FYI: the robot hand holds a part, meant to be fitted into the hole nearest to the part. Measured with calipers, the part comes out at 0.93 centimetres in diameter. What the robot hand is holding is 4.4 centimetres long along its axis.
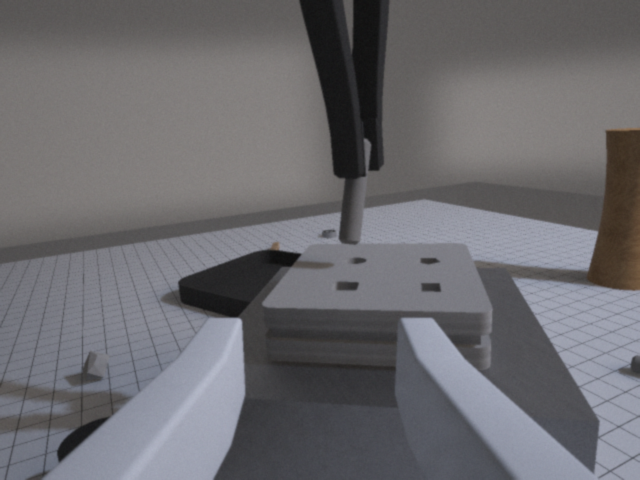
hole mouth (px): (355, 260)
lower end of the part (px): (348, 244)
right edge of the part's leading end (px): (355, 244)
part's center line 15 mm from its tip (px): (352, 208)
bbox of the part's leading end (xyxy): [341, 243, 355, 244]
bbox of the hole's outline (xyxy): [344, 257, 366, 263]
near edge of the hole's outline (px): (355, 263)
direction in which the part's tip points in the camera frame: [-0.11, 0.99, 0.01]
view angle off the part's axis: 89°
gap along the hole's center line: 10 mm
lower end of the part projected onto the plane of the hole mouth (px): (349, 265)
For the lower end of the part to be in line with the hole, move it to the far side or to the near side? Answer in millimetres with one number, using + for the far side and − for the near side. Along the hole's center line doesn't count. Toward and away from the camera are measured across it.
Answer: +7
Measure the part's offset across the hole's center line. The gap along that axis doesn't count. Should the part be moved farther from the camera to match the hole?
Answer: Yes
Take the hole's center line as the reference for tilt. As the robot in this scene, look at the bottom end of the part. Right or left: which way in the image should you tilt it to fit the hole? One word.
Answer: right
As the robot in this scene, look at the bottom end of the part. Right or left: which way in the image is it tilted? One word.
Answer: left
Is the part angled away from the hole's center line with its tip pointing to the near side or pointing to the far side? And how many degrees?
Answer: 14° to the near side
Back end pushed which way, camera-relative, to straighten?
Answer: Toward the camera.
